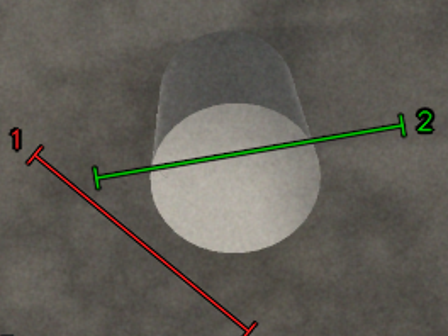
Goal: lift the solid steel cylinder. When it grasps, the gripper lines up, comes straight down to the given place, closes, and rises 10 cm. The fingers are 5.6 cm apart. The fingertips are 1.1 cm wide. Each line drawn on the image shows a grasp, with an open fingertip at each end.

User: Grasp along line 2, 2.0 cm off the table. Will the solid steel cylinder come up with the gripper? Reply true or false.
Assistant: true
